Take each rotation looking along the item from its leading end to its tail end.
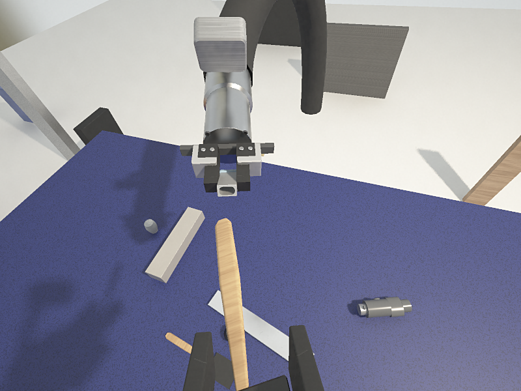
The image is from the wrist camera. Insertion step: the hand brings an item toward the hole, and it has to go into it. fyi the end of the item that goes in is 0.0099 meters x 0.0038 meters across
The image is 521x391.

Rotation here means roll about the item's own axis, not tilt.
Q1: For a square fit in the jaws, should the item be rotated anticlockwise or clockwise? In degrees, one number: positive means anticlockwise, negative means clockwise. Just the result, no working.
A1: 16
